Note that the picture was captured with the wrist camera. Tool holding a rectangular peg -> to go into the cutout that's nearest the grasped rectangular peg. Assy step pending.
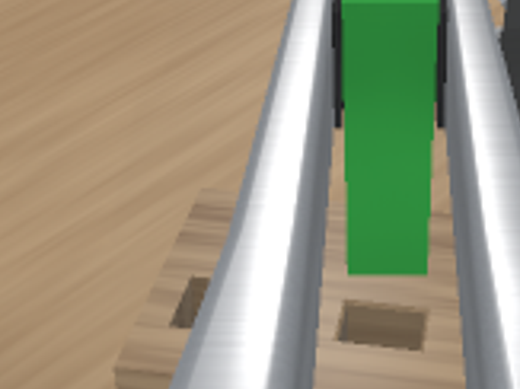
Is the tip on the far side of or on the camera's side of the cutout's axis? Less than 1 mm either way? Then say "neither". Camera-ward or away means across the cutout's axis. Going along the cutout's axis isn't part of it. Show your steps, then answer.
Tip at (387, 256), cutout at (382, 324)
Gap along the axis ≈ 8.5 mm
Pushed straight in, it lands at (386, 299)
Its miss has a component of 24.8 px away from the camera
Scale that way ≈ 4.58 px/mm
Offset = 24.8 / 4.58 = 5.4 mm
Final answer: Far side
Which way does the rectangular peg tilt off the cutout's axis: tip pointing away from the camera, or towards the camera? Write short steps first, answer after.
Tip at (387, 256)
30 mm back along its center line: (388, 105)
If it were straight, that would be at (391, 87)
The difference has a component of 15.9 px towards the camera
At about 3.83 px/mm, that's 15.9 / 3.83 = 4.2 mm
Its rear end leans asin(4.2 / 30) = 8° that way, so its tip points away from the camera
Final answer: Away
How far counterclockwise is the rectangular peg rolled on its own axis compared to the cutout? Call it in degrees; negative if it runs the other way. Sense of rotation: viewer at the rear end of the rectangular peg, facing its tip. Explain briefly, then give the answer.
Across its tip, its midline runs from (347, 256) to (426, 256)
Matched to the cutout, that would run from (348, 252) to (426, 261)
So it's rolled about 8° counterclockwise
Final answer: 8
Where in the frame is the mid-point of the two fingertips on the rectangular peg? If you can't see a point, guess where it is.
(389, 18)
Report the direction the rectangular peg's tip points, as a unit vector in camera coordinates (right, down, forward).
[-0.01, 0.82, 0.57]
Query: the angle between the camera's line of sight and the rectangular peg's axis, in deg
42
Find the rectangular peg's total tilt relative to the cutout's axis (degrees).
8
